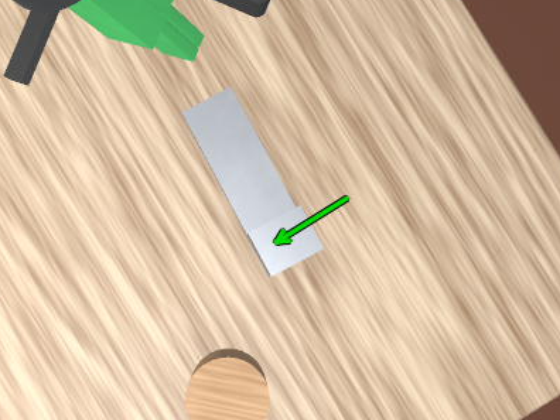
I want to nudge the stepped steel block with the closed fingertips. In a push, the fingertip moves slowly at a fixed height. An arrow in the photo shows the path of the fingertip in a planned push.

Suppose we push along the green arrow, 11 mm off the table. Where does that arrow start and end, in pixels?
From [346, 198] to [276, 241]

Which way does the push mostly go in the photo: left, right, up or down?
left

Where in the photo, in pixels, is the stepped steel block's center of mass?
[261, 202]

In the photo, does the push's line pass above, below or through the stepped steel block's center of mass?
Below it

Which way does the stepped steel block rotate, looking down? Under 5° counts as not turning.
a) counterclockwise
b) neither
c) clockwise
c
